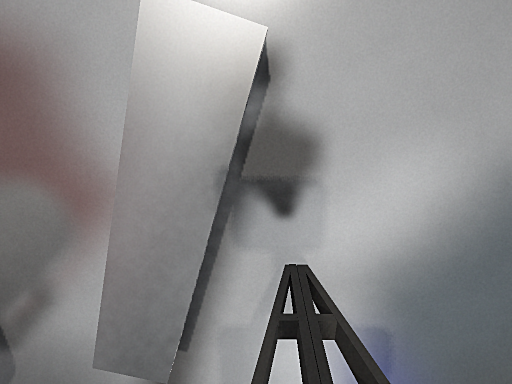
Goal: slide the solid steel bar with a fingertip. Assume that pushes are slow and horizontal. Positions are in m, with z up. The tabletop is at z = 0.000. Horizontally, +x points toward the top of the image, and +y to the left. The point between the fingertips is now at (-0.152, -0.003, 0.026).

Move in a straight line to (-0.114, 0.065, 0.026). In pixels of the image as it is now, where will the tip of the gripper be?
(114, 182)

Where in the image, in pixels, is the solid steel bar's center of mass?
(170, 220)

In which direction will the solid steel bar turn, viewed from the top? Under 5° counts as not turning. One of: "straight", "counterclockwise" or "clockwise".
counterclockwise

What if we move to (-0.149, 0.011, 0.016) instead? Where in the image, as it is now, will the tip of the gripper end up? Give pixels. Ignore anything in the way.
(263, 250)
